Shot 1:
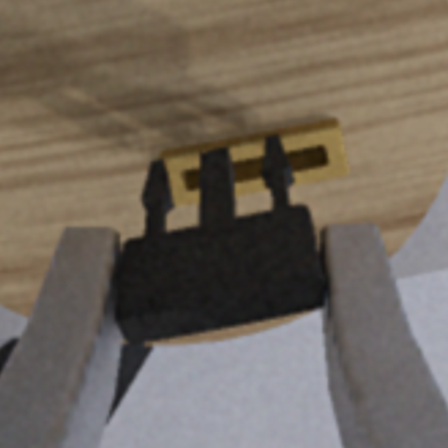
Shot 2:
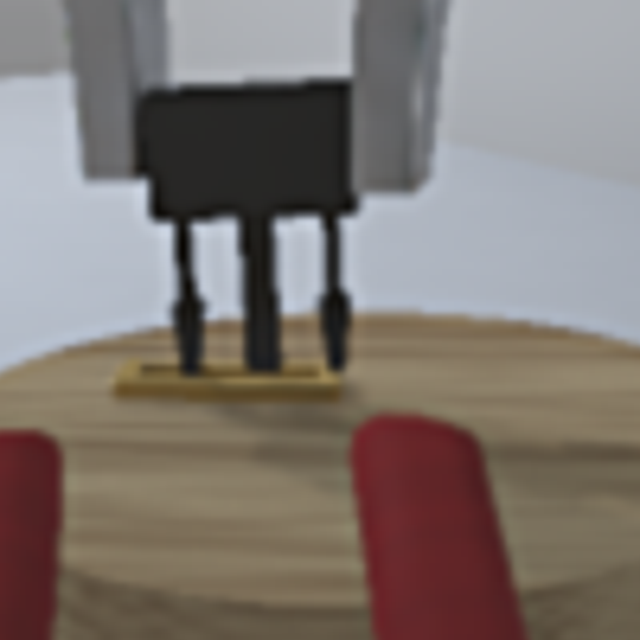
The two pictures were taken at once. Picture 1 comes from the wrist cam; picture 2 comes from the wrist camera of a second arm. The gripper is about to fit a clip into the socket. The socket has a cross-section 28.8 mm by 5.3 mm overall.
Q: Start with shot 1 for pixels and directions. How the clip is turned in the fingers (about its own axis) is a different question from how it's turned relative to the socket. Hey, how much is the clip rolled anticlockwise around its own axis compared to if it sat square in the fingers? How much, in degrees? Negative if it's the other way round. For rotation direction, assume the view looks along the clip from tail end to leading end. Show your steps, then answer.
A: Across its leading end, its midline runs from [153, 170] to [281, 143]
Square in the fingers, that would run from [150, 159] to [283, 154]
So it's rolled about 12° anticlockwise
Final answer: +12
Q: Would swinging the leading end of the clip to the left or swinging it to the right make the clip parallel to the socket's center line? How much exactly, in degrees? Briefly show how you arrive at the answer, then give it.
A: Leading end at [216, 157]
30 mm back along its center line: [218, 256]
If it were straight, that would be at [213, 260]
The difference has a component of 5.1 px to the right
At about 6.17 px/mm, that's 5.1 / 6.17 = 0.8 mm
Its tail end leans asin(0.8 / 30) = 2° that way, so its leading end points to the left
Final answer: 2° right
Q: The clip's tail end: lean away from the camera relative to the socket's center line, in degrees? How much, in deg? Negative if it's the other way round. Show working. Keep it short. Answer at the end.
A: If it were straight, the clip would be seen about 35° from end-on
It's seen about 33° from end-on
Its tail end leans 35 - 33 = 2° nearer to the camera, so its leading end points further from the camera
Final answer: -2
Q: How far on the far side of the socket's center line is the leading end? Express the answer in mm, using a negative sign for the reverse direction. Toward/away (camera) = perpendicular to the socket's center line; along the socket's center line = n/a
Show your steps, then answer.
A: Shot 1: leading end at [216, 157], socket at [254, 168]
Shot 2: leading end at [264, 370], socket at [228, 371]
Let g be the gap along the axis, d the offset away from shot 1's camera, and s the offset to the right in shot 1
s ≈ -7.3 mm
In shot 1 it looks -2.3 mm out along the axis: 0.58 g + 0.82 d + 0.03 s = -2.3
In shot 2 it looks 0.0 mm out along the axis: 0.95 g + 0.28 d + 0.1 s = 0.0
Solving: g = 1.9 mm, d = -3.9 mm
Final answer: -3.9
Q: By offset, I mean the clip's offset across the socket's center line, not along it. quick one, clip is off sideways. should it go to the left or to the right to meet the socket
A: to the right
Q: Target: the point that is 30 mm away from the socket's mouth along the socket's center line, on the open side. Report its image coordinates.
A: [258, 270]
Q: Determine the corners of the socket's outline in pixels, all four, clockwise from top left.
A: [179, 170], [325, 143], [330, 165], [186, 192]
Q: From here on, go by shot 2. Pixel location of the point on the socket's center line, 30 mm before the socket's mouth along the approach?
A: [224, 184]
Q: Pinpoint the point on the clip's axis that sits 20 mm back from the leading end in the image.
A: [257, 244]
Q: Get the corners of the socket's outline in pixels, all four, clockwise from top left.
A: [141, 365], [320, 367], [318, 377], [136, 375]
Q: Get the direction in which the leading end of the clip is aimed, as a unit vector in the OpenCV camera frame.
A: [0.07, 0.98, 0.16]
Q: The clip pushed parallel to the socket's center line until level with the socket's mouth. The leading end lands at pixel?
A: [264, 382]
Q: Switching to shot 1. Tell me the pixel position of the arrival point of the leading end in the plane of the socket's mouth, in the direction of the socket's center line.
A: [216, 151]
